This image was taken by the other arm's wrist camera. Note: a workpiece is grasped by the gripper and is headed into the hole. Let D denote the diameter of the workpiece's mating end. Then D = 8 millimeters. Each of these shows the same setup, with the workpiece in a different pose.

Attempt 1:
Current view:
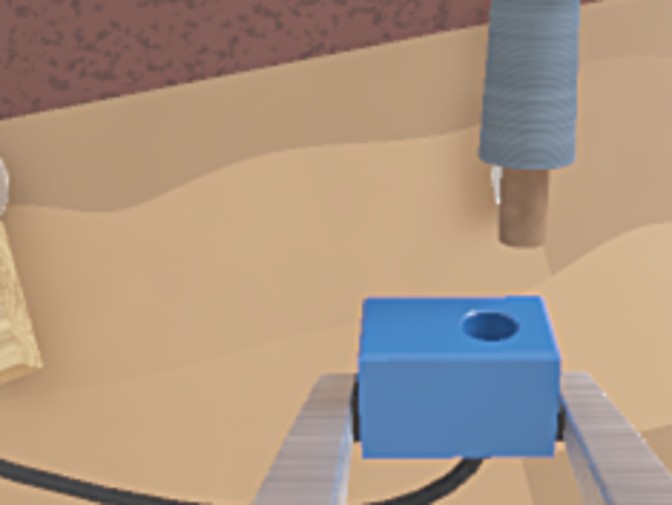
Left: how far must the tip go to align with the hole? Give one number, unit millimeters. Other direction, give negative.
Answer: 4.7
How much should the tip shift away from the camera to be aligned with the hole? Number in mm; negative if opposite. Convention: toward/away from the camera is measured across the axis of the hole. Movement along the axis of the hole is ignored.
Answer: -9.1
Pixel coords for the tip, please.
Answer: [521, 240]
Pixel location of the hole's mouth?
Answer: [489, 324]
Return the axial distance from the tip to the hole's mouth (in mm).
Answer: 11.1

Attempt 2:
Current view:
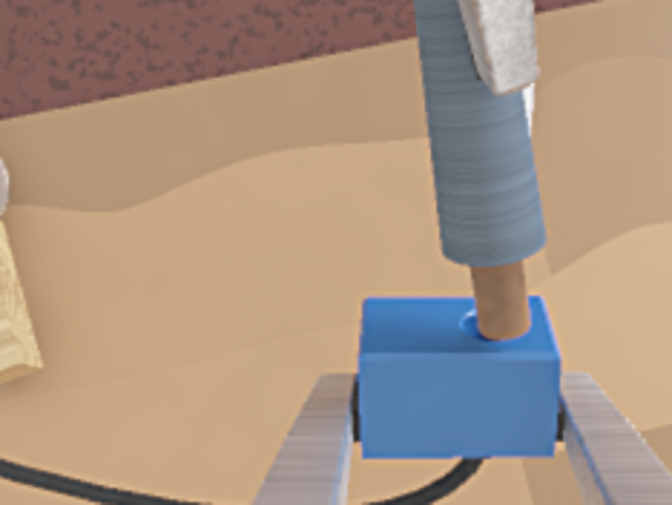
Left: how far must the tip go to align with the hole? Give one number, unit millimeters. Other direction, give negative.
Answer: 2.5
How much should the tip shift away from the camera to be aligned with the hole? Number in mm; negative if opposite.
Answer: 6.7
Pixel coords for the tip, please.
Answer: [504, 327]
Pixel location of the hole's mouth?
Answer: [489, 324]
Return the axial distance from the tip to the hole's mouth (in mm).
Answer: 3.9

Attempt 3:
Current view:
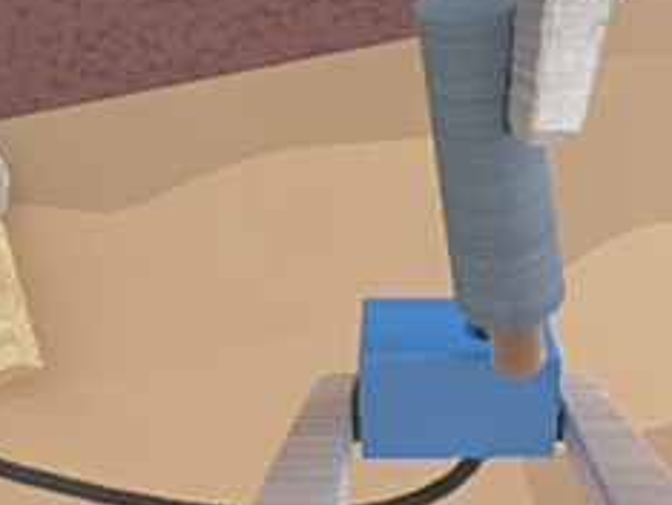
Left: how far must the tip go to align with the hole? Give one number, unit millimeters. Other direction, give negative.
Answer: 4.8
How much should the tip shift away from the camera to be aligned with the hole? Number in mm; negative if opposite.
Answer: 10.9
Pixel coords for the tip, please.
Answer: [518, 358]
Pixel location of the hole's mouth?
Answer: [489, 324]
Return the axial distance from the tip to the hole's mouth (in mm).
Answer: 1.2

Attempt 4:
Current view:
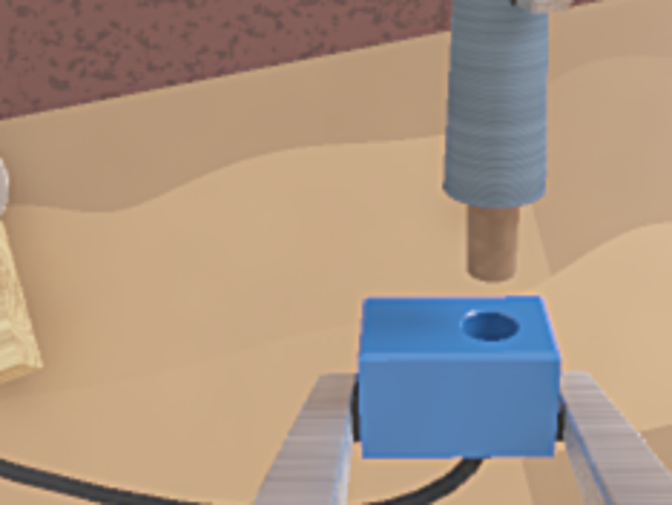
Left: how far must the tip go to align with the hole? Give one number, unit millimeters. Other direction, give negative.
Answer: 0.0
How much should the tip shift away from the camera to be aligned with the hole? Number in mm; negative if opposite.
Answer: 0.0
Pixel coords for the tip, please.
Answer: [491, 270]
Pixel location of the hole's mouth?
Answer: [489, 324]
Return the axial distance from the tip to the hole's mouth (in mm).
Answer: 10.0

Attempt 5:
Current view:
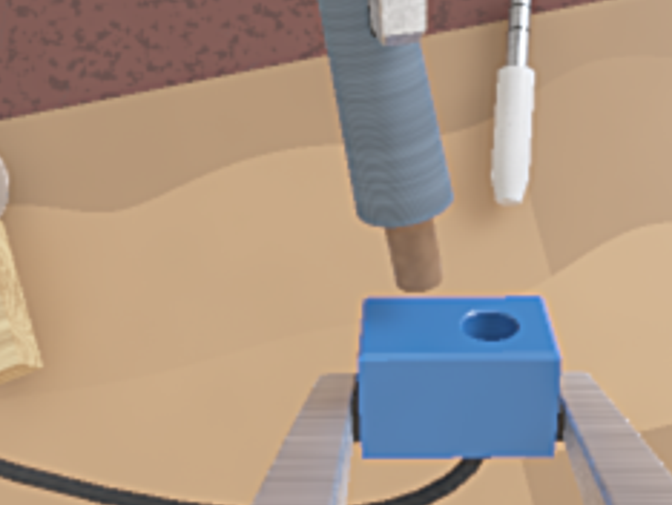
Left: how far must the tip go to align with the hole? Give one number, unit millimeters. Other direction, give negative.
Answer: -11.5
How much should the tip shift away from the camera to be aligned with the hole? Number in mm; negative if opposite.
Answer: -2.8
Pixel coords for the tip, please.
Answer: [420, 280]
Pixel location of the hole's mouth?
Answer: [489, 324]
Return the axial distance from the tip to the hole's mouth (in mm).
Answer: 6.5

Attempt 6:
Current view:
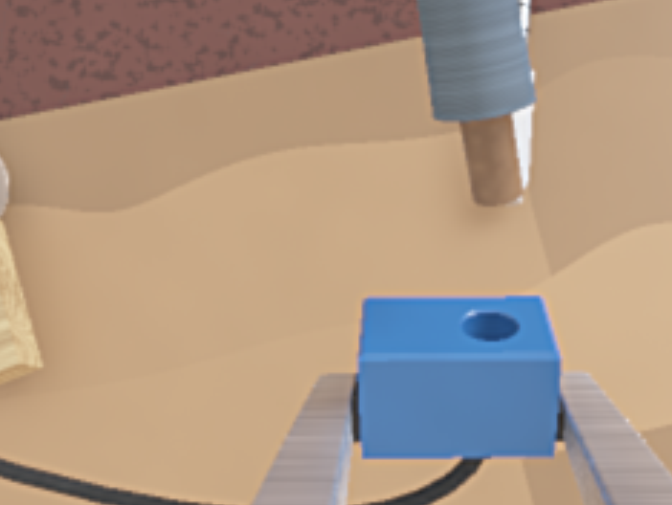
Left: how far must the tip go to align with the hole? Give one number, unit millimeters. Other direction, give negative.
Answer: 0.8
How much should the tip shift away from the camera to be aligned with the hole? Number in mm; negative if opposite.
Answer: -1.7
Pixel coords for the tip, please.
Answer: [498, 197]
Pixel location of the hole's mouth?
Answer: [489, 324]
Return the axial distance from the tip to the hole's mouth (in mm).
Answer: 22.0

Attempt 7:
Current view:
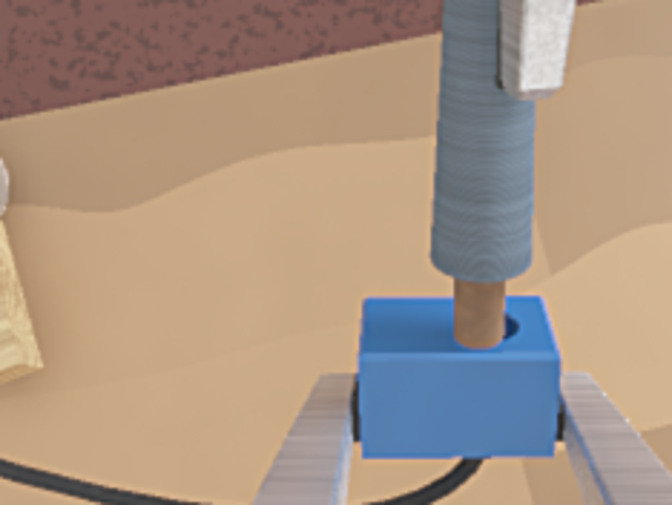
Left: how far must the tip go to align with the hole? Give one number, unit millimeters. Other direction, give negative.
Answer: -1.8
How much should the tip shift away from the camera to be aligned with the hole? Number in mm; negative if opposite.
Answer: 3.7
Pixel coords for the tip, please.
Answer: [478, 335]
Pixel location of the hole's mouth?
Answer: [489, 324]
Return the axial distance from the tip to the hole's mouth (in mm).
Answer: 0.2

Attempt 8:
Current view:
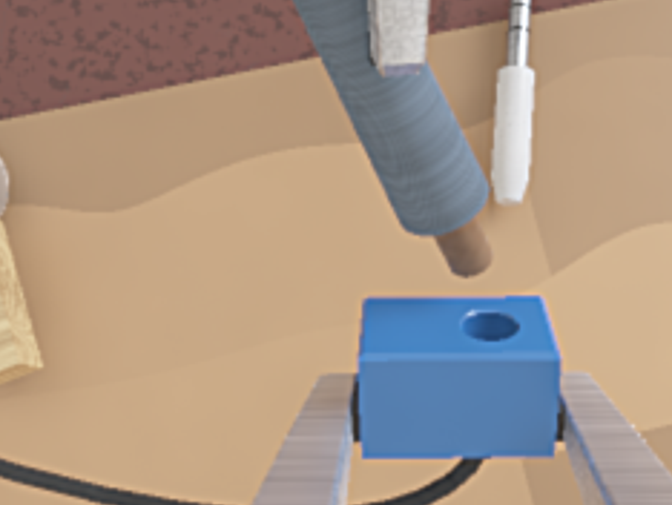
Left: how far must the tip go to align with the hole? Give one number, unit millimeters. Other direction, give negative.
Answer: -3.2
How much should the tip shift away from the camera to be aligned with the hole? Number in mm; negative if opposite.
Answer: -9.0
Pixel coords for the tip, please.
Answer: [471, 260]
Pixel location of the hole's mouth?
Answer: [489, 324]
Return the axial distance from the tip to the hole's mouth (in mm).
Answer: 7.0
